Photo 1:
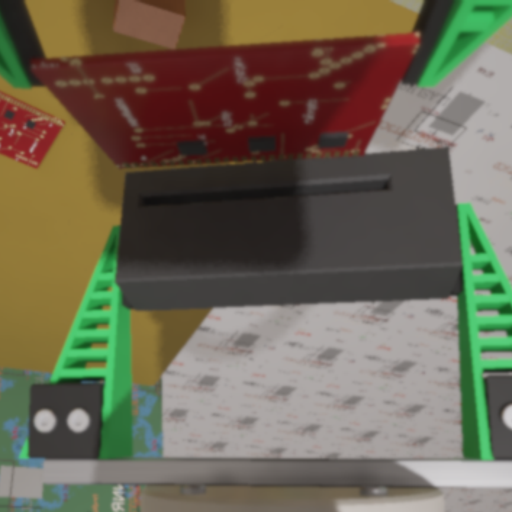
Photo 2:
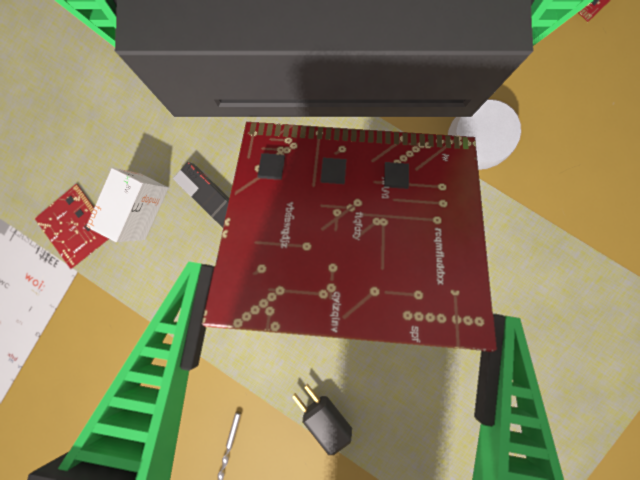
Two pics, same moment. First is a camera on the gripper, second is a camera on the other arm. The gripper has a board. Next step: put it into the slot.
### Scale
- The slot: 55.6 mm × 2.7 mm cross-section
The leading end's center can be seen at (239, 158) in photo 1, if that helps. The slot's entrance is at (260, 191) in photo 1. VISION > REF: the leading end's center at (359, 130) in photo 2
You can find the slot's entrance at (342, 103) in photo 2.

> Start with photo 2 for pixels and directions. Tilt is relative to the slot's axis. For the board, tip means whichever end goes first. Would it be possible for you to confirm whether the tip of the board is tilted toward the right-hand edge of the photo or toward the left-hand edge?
It is tilted toward the right-hand edge.
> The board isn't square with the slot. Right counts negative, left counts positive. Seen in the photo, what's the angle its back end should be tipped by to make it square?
-3°
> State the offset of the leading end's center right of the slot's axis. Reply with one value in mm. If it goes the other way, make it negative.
4
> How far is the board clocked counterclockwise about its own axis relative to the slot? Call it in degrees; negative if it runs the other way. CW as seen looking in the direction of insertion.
1
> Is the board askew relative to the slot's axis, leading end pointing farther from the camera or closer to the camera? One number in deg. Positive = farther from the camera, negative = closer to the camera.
21
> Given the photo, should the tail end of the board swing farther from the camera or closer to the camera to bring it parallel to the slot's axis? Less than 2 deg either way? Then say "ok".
Farther
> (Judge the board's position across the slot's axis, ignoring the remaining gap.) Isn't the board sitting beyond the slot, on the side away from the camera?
Yes
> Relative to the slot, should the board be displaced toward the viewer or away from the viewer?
Toward the viewer
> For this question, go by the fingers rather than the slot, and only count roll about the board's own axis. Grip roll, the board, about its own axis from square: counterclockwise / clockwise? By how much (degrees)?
1 deg counterclockwise
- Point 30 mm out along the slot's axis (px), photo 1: (242, 93)
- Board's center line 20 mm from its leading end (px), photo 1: (233, 126)
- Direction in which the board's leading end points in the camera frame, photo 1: [0.08, -0.01, 1.00]
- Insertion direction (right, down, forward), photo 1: [0.16, 0.34, 0.93]
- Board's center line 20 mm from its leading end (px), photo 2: (355, 202)
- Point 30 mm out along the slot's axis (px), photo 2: (342, 235)
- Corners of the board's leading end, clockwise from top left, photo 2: (249, 121), (472, 136), (469, 140), (250, 125)
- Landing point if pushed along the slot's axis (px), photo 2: (359, 113)
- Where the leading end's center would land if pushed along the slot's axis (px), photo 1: (241, 170)
